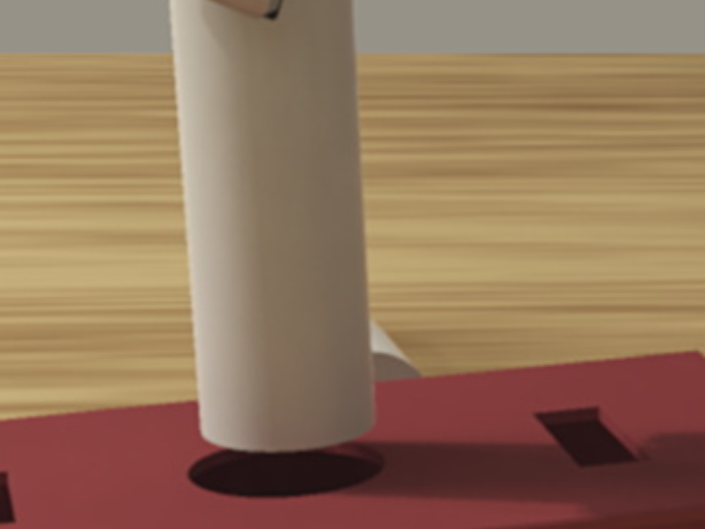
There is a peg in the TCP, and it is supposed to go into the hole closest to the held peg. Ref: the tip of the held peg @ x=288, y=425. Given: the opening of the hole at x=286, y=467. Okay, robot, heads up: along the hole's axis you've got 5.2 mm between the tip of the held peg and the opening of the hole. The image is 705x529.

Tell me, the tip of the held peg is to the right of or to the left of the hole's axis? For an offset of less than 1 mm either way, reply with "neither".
neither
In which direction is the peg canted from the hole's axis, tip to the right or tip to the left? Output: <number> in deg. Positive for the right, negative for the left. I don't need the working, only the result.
0
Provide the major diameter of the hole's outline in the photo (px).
198 px
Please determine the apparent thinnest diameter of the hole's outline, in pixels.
59 px
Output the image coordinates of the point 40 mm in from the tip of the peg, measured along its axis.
x=268, y=101
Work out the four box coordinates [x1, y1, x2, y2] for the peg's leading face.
[201, 401, 375, 451]
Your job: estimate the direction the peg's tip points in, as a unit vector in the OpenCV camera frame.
[0.05, 0.95, 0.30]
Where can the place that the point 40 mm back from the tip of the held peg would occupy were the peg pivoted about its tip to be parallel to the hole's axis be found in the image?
x=268, y=101
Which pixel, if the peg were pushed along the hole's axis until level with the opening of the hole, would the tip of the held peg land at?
x=291, y=465
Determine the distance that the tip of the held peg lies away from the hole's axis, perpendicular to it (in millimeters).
1 mm
